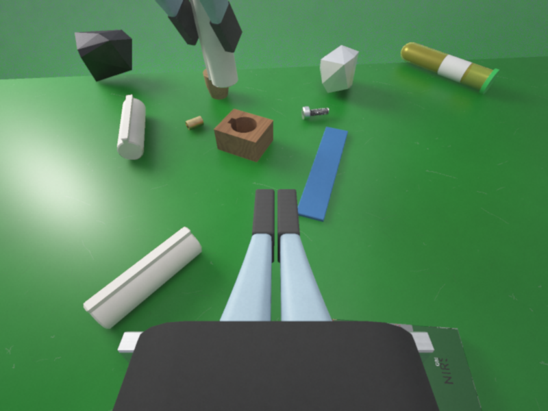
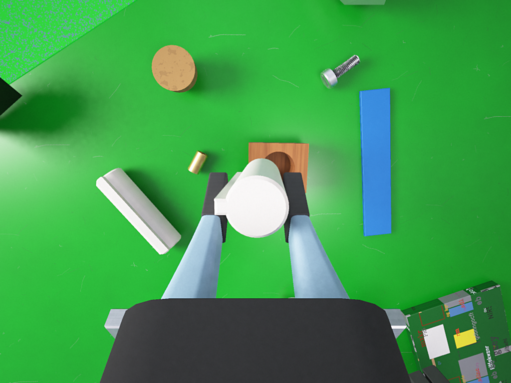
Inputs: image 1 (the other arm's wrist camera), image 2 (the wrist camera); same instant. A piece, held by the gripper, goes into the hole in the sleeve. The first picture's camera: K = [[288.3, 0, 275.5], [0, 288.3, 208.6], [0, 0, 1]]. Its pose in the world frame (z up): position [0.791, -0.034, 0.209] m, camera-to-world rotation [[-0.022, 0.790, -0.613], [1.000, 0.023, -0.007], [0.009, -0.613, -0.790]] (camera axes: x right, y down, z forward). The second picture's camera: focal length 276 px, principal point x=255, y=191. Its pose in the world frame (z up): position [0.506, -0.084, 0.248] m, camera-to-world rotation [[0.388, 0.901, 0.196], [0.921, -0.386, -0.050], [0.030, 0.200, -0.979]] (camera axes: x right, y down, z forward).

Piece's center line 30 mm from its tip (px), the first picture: x=218, y=47
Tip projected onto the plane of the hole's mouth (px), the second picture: x=258, y=168
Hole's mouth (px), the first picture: x=244, y=124
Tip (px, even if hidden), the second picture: x=261, y=176
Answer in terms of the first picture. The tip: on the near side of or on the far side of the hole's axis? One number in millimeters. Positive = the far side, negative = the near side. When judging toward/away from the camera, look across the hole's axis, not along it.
8.3
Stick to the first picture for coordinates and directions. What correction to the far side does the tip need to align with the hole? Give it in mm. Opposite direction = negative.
-8.3
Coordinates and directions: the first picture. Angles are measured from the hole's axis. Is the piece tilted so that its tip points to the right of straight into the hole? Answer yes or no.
yes
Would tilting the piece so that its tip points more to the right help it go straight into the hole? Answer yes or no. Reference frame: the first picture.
no
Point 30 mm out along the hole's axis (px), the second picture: x=282, y=173
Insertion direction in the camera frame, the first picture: [-0.01, 0.61, 0.79]
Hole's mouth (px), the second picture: x=278, y=168
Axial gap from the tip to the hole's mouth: 42.5 mm
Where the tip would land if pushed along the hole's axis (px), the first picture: x=230, y=120
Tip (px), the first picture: x=225, y=81
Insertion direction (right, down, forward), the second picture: [-0.03, -0.20, 0.98]
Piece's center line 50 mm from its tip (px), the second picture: x=259, y=191
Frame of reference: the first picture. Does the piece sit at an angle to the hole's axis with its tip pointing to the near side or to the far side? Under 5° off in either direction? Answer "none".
none
